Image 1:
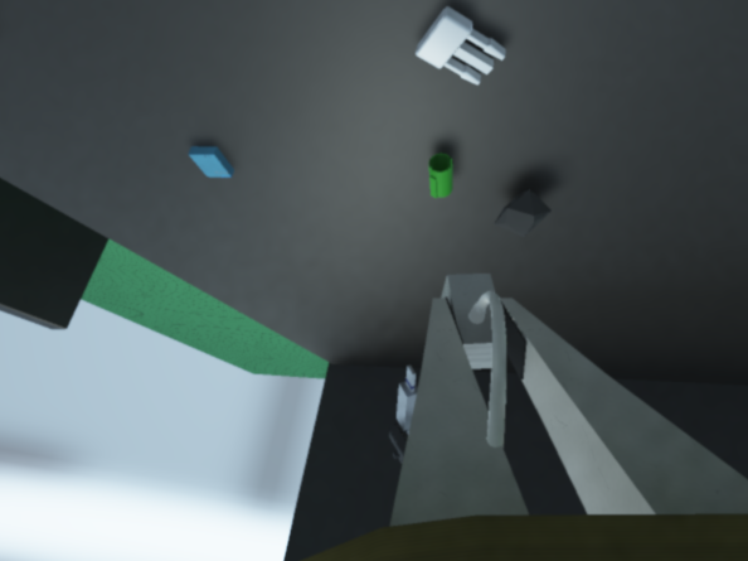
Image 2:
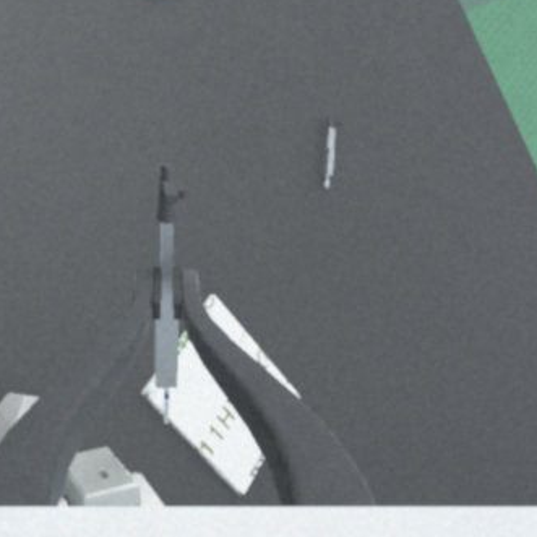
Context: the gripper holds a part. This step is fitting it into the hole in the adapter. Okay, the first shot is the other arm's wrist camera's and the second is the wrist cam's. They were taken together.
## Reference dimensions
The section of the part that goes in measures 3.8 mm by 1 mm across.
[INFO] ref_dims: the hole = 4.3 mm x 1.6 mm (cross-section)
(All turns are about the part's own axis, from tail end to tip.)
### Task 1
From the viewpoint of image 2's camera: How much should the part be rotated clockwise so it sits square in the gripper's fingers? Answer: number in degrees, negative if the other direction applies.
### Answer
4
